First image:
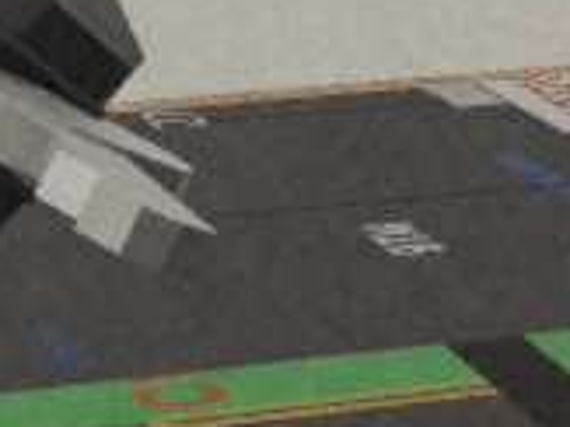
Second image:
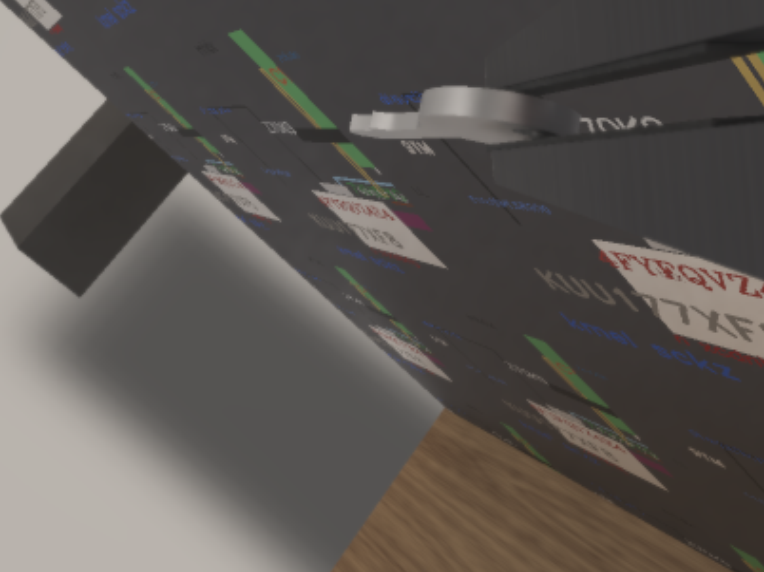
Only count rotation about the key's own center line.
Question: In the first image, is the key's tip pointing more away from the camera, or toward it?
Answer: toward
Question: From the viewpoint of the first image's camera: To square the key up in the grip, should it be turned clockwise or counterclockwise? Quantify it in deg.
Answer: 16° clockwise
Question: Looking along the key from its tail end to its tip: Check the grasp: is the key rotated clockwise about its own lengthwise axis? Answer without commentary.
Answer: yes
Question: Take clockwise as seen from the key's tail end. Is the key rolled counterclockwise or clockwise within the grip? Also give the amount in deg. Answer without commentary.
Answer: 16° clockwise
